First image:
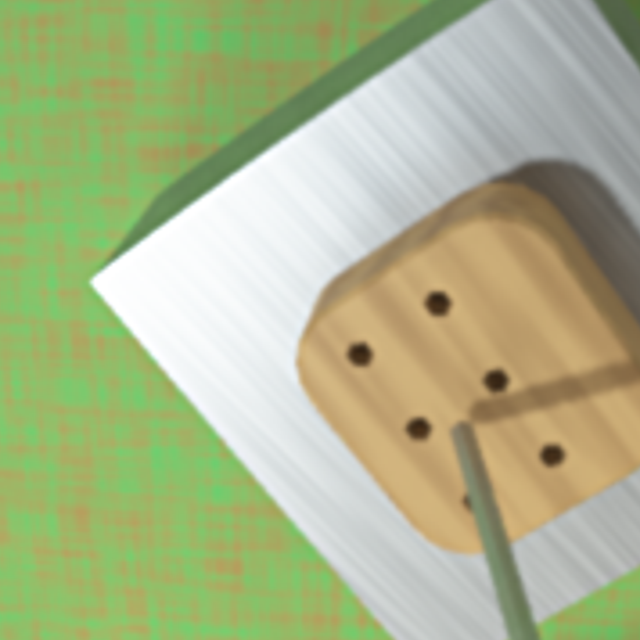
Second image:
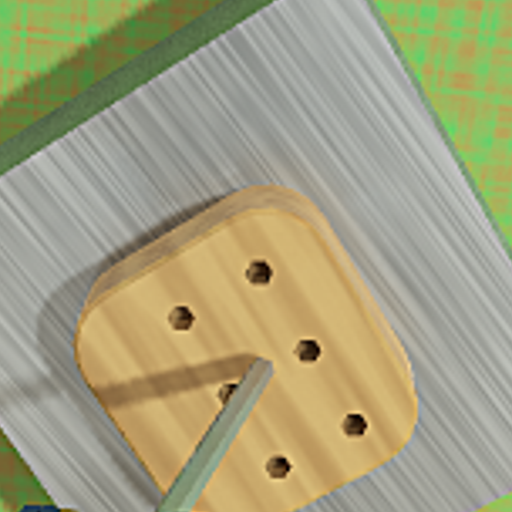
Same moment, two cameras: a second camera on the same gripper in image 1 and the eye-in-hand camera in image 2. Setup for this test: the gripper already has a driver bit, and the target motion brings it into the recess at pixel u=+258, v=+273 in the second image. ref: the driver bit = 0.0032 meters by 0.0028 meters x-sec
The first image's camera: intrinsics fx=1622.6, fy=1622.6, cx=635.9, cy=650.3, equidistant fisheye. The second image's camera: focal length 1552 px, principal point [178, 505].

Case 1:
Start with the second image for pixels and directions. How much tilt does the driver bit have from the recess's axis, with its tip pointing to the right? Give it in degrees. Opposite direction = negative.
11.3

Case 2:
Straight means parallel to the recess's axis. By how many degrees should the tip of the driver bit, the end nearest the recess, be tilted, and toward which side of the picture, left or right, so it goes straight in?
11.3° to the left

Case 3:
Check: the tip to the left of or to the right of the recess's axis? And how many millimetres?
Right, 1 mm

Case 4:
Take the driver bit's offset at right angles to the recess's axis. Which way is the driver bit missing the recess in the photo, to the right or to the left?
It's missing it to the right.

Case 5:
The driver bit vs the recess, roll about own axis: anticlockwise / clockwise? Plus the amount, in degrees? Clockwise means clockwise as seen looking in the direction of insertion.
Can't tell exactly from this view: somewhere between 32.0° clockwise and 0.0°. A closer look or another angle would help.

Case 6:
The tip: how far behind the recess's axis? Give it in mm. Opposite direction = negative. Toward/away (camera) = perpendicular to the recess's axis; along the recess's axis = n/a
11

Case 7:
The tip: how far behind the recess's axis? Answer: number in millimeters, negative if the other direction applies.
11
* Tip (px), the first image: [462, 431]
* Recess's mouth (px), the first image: [475, 501]
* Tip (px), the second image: [262, 368]
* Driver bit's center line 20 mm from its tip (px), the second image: [225, 426]
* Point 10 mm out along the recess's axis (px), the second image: [257, 298]
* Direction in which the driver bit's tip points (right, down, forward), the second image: [0.26, -0.41, 0.87]
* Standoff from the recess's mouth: 3 mm
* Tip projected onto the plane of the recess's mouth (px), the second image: [263, 358]
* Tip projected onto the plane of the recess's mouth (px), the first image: [464, 419]

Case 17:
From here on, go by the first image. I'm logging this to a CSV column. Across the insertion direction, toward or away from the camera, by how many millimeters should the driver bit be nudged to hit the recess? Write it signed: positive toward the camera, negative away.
-11

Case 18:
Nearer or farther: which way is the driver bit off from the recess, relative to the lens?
Nearer
